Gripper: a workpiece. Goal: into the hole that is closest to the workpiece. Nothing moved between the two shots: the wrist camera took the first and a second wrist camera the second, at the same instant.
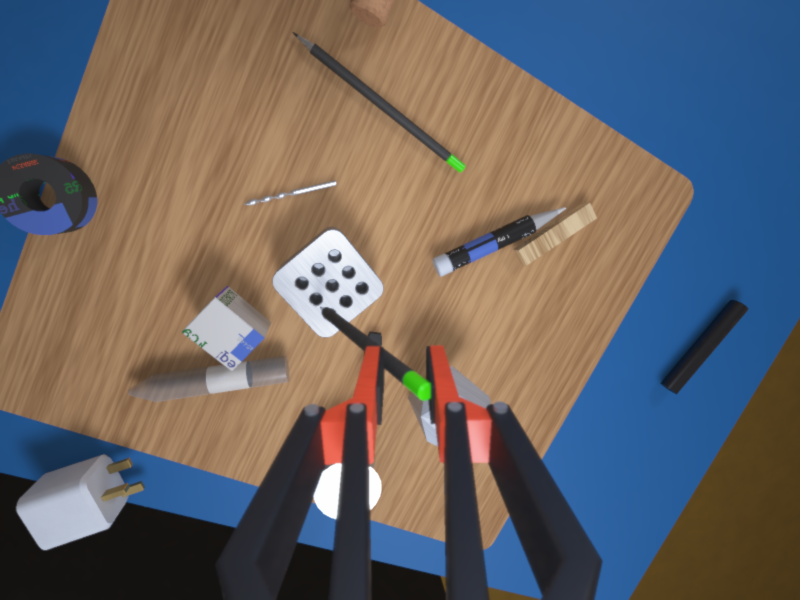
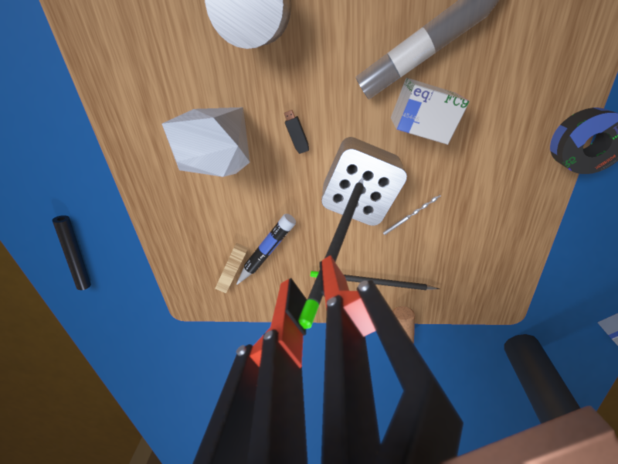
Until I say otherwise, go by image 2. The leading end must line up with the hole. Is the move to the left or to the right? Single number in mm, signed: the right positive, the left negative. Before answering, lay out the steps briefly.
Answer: Leading end at x=363, y=176, hole at x=368, y=175
Gap along the axis ≈ 6.3 mm
Pushed straight in, it lands at x=362, y=173
Its miss has a component of 4.6 px to the left
Scale that way ≈ 1.21 px/mm
Offset = 4.6 / 1.21 = 3.8 mm
Answer: 3.8
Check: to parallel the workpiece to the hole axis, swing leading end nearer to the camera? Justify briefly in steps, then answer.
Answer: Leading end at x=363, y=176
50 mm back along its center line: x=349, y=211
If it were straight, that would be at x=367, y=203
The difference has a component of 5.8 px further from the camera
At about 1.25 px/mm, that's 5.8 / 1.25 = 4.6 mm
Its rear end leans asin(4.6 / 50) = 5° that way, so its leading end points nearer to the camera
Answer: No
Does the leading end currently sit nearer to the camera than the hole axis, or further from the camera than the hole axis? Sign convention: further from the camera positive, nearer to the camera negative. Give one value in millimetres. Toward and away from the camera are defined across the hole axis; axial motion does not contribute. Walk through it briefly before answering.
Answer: Image 2: leading end at x=363, y=176, hole at x=368, y=175
Image 1: leading end at x=320, y=307, hole at x=316, y=299
Let g be the gap along the axis, d the offset away from image 2's camera, and s the offset to the right in image 2
s ≈ -3.8 mm
In image 2 it looks -0.5 mm out along the axis: 0.39 g + 0.92 d + 0.02 s = -0.5
In image 1 it looks 5.0 mm out along the axis: 0.23 g - 0.96 d - 0.17 s = 5.0
Solving: g = 6.1 mm, d = -3.1 mm
Answer: -3.1
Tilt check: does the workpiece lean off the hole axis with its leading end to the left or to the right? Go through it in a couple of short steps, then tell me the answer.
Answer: Leading end at x=363, y=176
50 mm back along its center line: x=349, y=211
If it were straight, that would be at x=367, y=203
The difference has a component of 18.9 px to the left
At about 1.43 px/mm, that's 18.9 / 1.43 = 13.2 mm
Its rear end leans asin(13.2 / 50) = 15° that way, so its leading end points to the right
Answer: Right
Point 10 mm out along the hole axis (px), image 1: x=315, y=302
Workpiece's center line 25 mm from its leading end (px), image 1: x=330, y=315
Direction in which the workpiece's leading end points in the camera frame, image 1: [-0.44, -0.20, 0.88]
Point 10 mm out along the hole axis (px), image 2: x=368, y=180
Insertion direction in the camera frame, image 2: [0.09, -0.53, 0.84]
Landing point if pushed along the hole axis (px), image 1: x=320, y=304
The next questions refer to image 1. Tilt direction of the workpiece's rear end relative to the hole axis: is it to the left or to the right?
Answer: Right
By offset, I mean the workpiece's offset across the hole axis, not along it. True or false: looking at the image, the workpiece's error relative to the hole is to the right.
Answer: True
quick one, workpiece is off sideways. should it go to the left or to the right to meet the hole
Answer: to the left
